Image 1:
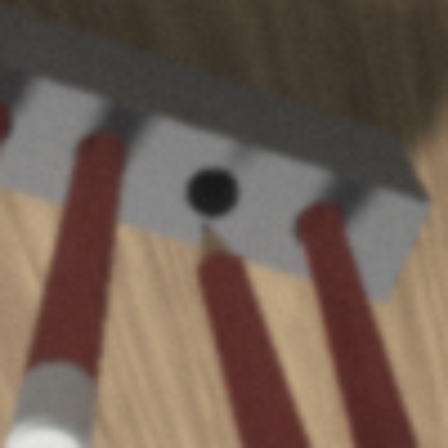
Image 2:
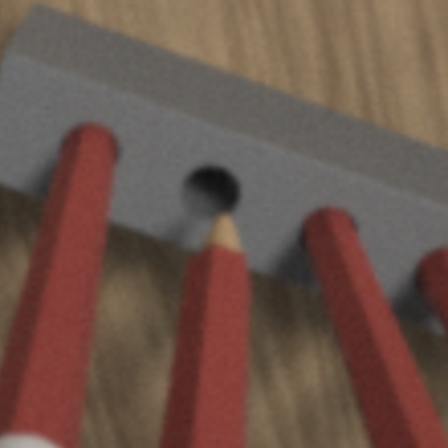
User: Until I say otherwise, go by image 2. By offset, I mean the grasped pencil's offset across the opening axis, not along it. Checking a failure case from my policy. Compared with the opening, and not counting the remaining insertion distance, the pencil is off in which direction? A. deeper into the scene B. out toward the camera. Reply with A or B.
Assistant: B
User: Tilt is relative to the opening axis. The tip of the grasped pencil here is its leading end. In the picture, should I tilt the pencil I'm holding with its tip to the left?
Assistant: Yes
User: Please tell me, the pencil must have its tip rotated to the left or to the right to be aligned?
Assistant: To the left.
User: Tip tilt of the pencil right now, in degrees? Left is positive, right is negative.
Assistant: -5°
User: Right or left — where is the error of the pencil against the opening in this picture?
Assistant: Right
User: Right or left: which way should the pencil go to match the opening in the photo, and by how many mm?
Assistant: Left, 2.0 mm
